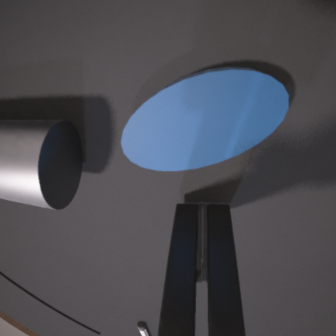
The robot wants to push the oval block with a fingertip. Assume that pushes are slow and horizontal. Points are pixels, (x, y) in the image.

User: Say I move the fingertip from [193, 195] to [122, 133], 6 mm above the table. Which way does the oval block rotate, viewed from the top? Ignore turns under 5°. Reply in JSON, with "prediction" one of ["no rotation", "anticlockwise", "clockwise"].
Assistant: {"prediction": "clockwise"}
